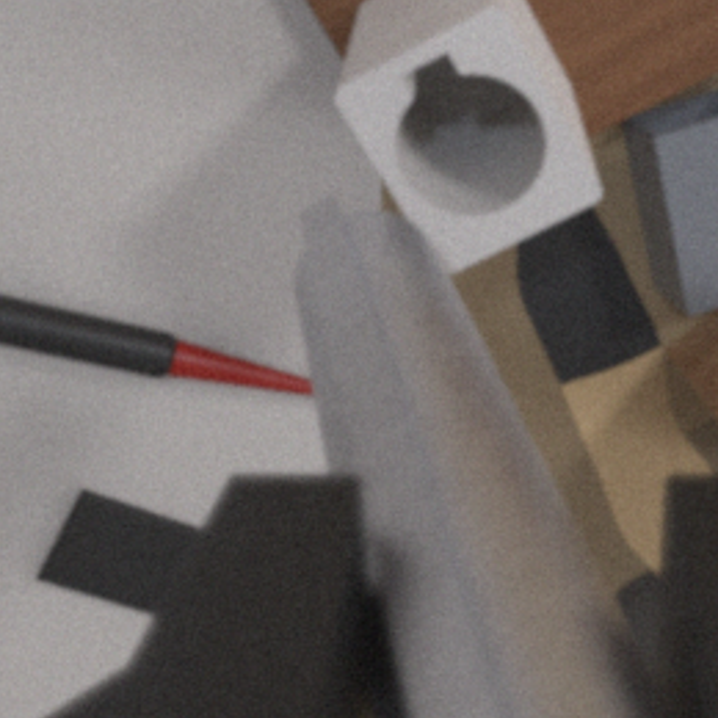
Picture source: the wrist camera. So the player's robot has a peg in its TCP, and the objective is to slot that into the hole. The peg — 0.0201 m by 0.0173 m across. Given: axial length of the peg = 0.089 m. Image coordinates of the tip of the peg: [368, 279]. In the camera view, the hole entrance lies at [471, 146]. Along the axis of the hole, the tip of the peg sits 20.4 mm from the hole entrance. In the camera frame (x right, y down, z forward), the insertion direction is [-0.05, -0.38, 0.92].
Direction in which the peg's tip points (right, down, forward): [-0.23, -0.30, 0.92]
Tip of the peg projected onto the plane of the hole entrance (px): [378, 210]
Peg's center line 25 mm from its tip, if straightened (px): [352, 393]
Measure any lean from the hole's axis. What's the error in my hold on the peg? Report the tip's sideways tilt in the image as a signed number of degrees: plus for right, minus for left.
-10°
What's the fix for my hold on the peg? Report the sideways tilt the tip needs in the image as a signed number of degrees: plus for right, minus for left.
10°
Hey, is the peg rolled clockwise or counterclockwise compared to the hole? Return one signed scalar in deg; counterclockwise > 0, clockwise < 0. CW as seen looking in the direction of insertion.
2
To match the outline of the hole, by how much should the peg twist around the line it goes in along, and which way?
Clockwise, 2°.
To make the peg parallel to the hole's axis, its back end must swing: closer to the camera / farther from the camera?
Farther
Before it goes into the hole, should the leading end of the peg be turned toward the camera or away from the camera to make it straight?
toward
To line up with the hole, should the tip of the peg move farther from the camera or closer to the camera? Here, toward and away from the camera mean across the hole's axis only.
Closer
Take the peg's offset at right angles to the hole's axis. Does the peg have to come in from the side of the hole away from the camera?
Yes
